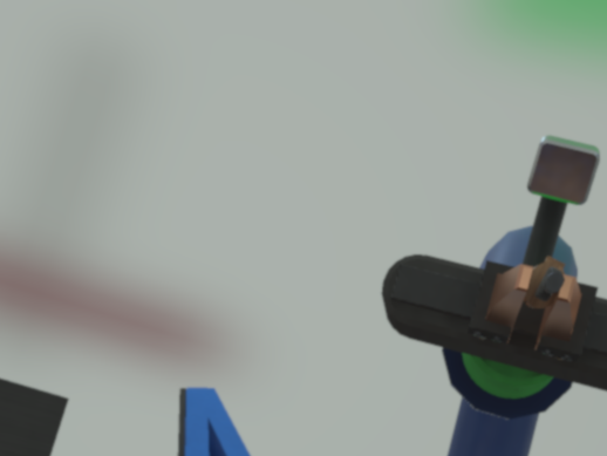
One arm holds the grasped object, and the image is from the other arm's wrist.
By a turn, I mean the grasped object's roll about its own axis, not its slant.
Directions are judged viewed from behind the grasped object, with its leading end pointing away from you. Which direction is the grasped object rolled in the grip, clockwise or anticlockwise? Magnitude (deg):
12° anticlockwise
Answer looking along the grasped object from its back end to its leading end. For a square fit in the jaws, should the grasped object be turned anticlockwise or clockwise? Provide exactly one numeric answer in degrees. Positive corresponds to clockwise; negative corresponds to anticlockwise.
12
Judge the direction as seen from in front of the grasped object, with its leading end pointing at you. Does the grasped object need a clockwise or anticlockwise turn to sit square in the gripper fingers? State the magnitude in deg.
12° anticlockwise
